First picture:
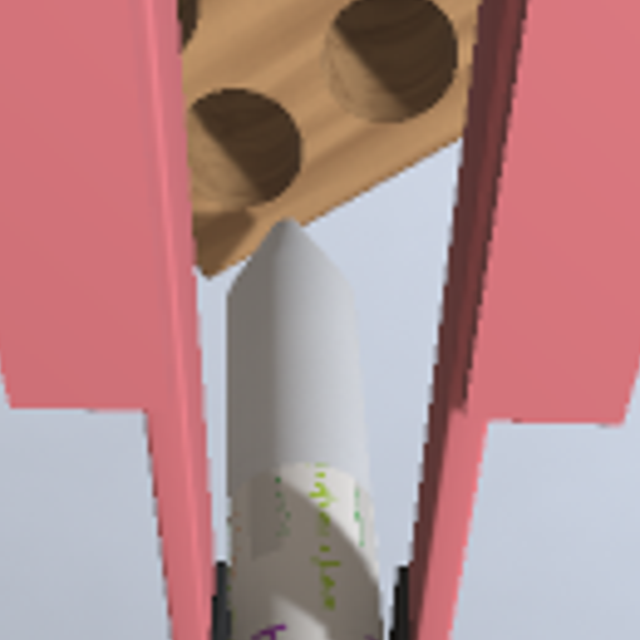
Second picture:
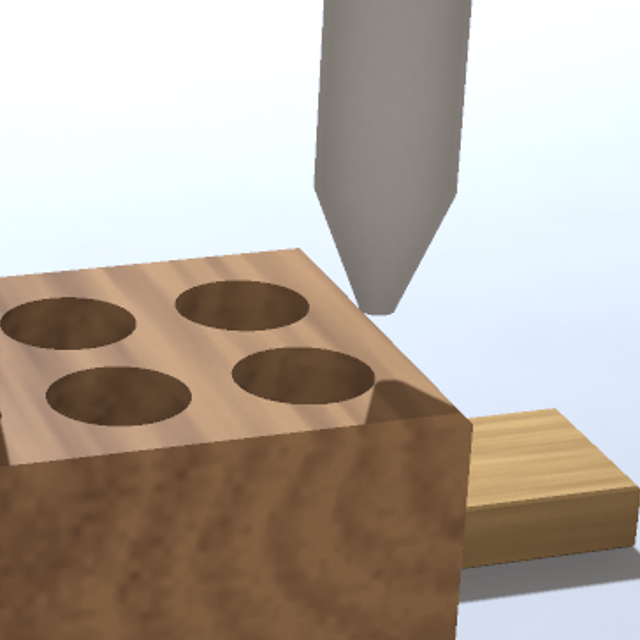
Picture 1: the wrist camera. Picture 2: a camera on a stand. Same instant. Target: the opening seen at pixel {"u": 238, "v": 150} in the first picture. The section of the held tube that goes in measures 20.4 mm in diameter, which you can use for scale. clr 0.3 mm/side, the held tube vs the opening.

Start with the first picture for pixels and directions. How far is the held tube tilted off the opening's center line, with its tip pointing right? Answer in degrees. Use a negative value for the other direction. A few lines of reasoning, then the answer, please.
Tip at (286, 232)
50 mm back along its center line: (297, 455)
If it were straight, that would be at (284, 455)
The difference has a component of 13.5 px right
At about 6.88 px/mm, that's 13.5 / 6.88 = 2.0 mm
Its tail end leans asin(2.0 / 50) = 2° that way, so its tip points left
Answer: -2
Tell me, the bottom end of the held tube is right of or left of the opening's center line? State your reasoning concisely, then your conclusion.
Tip at (286, 232), opening at (238, 150)
Gap along the axis ≈ 8.4 mm
Pushed straight in, it lands at (286, 199)
Its miss has a component of 50.0 px right
Scale that way ≈ 6.08 px/mm
Offset = 50.0 / 6.08 = 8.2 mm
Answer: right
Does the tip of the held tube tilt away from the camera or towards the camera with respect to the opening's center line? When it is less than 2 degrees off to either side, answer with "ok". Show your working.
If it were straight, the held tube would be seen about 37° from end-on
It's seen about 37° from end-on
Its tail end leans 37 - 37 = 0°
Answer: ok
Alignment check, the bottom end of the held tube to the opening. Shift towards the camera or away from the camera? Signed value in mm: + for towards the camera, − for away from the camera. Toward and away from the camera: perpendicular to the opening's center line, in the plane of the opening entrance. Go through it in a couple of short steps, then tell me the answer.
The first picture: tip at (286, 232), opening at (238, 150)
The second picture: tip at (377, 309), opening at (303, 375)
Let g be the gap along the axis, d the offset away from the first picture's camera, and s the offset to the right in the first picture
s ≈ 8.2 mm
In the first picture it looks 11.5 mm out along the axis: 0.56 g + 0.83 d - 0.03 s = 11.5
In the second picture it looks 10.0 mm out along the axis: 0.92 g - 0.1 d + 0.39 s = 10.0
Solving: g = 8.3 mm, d = 8.5 mm
Answer: 8.5
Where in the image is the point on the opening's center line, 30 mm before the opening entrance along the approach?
(233, 274)
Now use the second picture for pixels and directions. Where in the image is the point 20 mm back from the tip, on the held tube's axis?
(385, 177)
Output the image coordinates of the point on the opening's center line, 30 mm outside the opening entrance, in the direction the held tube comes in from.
(312, 179)
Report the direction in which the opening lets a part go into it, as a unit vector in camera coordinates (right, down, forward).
[0.00, 0.89, 0.46]
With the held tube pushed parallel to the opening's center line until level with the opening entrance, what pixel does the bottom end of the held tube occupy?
(373, 362)
